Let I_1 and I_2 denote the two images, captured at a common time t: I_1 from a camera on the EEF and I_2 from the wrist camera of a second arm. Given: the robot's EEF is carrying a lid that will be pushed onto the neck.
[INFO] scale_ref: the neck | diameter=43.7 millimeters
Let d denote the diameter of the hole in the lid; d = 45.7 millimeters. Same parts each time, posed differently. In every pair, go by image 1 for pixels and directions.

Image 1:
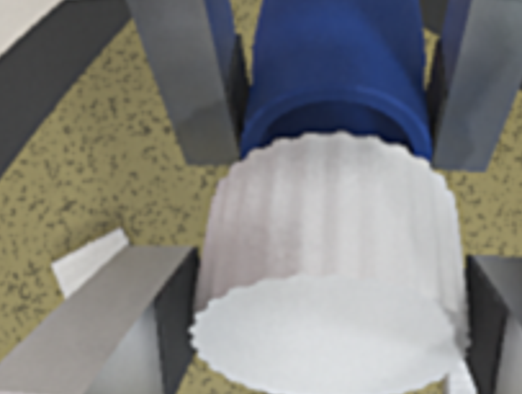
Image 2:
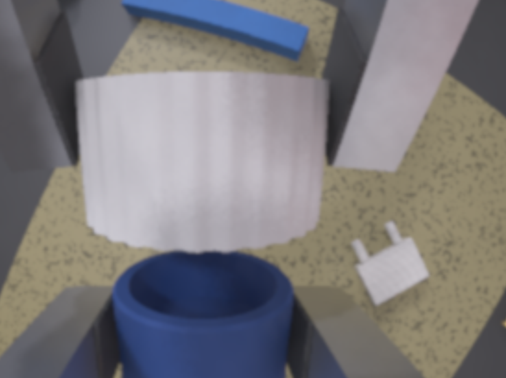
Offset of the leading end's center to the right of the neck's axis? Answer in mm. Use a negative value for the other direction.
0.0
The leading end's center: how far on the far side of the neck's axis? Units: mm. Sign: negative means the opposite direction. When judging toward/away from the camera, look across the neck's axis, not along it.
+0.2
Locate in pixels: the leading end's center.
(333, 222)
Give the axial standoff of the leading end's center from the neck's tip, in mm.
17.9 mm

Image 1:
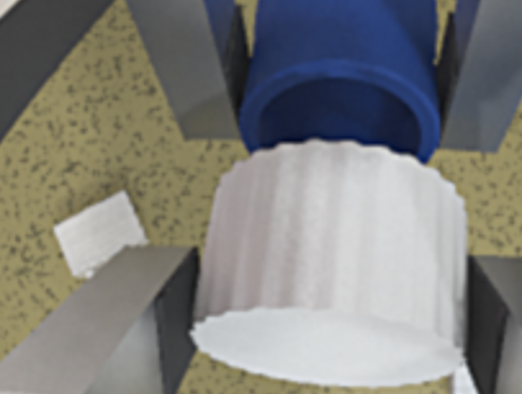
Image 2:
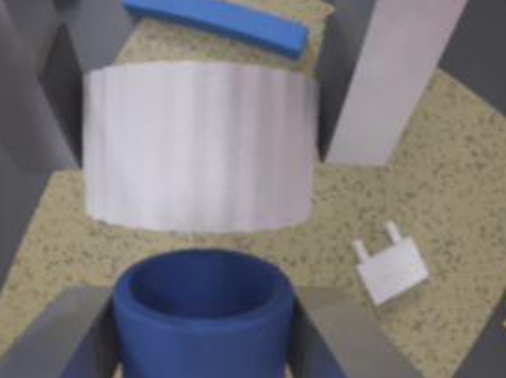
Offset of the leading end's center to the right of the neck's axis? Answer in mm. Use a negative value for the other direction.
+1.2
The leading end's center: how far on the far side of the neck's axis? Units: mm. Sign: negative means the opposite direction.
+3.7
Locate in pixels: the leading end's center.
(340, 214)
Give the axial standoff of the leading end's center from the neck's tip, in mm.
17.6 mm

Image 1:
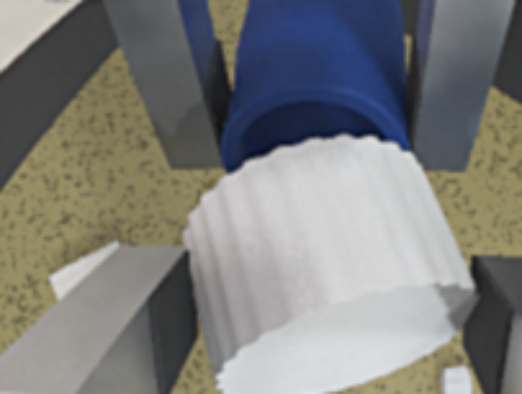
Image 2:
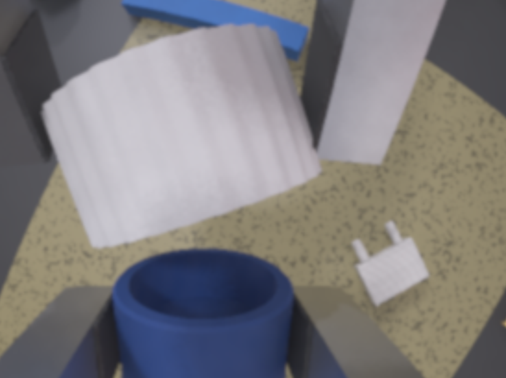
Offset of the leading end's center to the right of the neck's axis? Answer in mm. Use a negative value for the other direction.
-0.8
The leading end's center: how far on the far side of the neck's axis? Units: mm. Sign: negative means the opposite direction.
-2.8
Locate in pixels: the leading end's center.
(306, 219)
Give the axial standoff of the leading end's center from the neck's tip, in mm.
20.3 mm

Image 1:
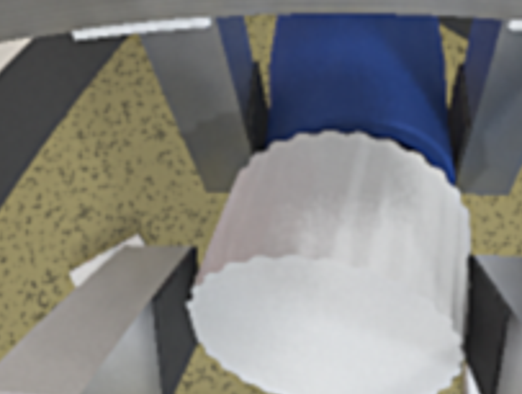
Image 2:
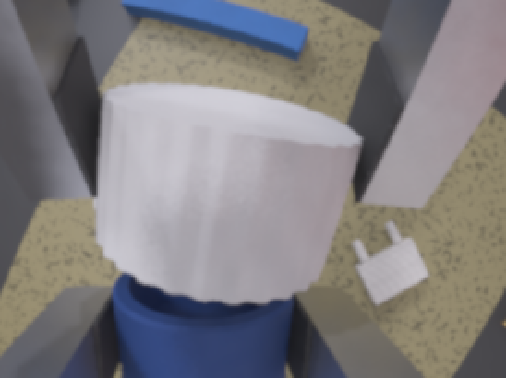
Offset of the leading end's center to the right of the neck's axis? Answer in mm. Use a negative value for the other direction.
-2.0
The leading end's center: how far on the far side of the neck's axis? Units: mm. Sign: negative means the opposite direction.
-1.9
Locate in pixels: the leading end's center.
(348, 227)
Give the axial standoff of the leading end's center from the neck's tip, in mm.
12.2 mm

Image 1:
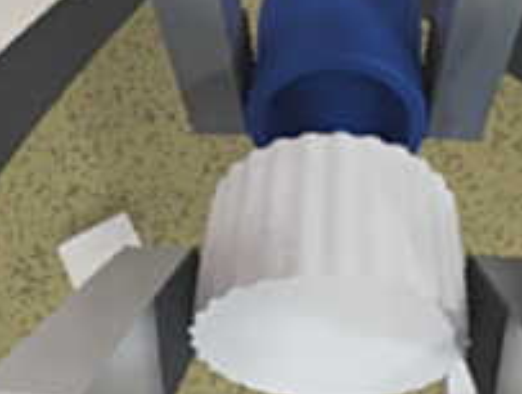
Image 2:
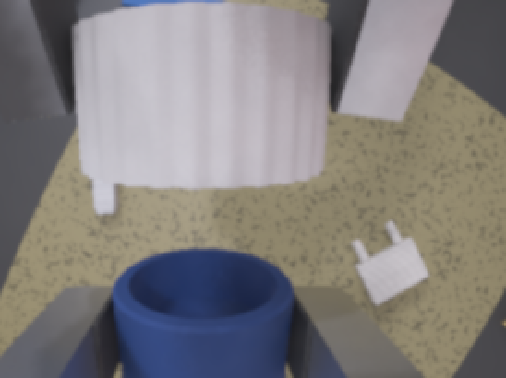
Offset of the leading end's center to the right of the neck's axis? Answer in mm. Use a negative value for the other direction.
0.0
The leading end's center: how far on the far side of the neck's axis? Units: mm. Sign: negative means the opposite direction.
0.0
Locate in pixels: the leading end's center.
(333, 222)
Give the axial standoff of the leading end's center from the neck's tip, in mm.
29.0 mm

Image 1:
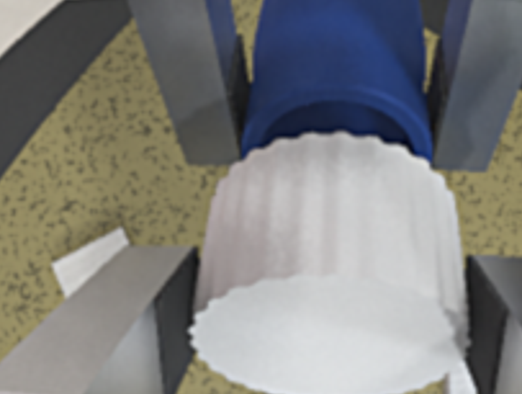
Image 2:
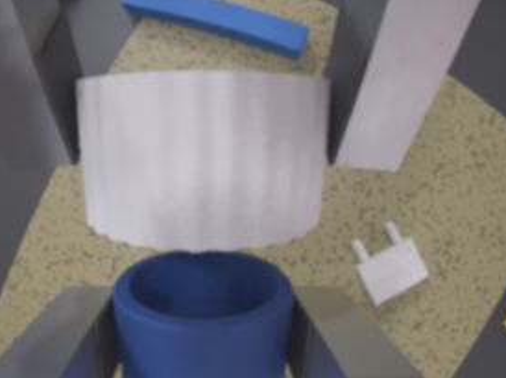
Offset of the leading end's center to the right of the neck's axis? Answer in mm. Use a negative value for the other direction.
-0.2
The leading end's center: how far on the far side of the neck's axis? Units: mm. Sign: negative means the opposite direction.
0.0
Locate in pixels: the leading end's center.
(333, 222)
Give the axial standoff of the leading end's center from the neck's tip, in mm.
18.1 mm
